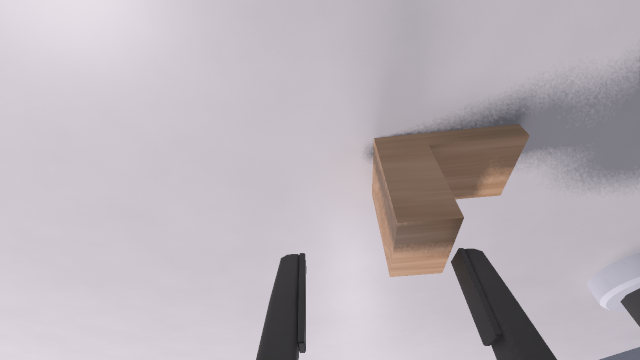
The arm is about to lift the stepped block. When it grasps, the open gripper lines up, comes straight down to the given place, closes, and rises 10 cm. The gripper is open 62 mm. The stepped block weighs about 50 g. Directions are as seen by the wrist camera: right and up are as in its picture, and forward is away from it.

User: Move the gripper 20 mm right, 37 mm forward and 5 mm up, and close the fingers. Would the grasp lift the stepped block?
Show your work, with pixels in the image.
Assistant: Open fingertips: (345, 231) and (459, 228)
Their height above the table: 32 mm
Way in: clear.
The fingers overlap it by 24 mm from their tips.
Width at the pads: 25 mm
Once gripped, the pads press on it head-on.
Weight: about 50 g
Center of mass: (422, 192), 22 mm horizontally from the middle of where it's gripped
The pads can hold that.
Answer: Yes.

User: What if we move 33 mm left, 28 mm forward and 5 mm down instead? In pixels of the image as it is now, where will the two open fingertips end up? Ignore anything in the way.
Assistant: (244, 254) and (365, 250)

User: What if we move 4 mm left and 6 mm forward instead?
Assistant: (296, 255) and (437, 251)

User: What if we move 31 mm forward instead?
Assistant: (308, 243) and (426, 239)

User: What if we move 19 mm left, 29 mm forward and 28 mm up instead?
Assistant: (272, 188) and (392, 185)

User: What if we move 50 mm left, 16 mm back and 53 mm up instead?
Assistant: (163, 123) and (336, 119)

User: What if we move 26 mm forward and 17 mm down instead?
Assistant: (308, 279) and (430, 275)

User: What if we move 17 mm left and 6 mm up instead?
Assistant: (264, 244) and (412, 239)

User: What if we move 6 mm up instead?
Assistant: (306, 244) and (455, 239)
